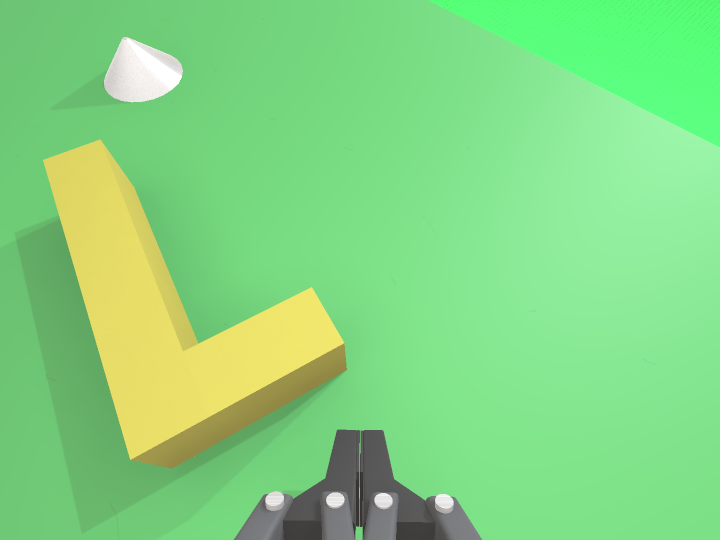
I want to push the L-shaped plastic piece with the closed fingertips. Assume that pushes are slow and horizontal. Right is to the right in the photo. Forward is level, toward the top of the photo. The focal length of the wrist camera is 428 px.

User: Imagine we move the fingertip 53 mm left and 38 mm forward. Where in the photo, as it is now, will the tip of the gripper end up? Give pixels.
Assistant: (217, 343)

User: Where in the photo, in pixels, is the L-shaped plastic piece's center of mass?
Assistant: (166, 305)

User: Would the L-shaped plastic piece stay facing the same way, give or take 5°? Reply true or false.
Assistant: true
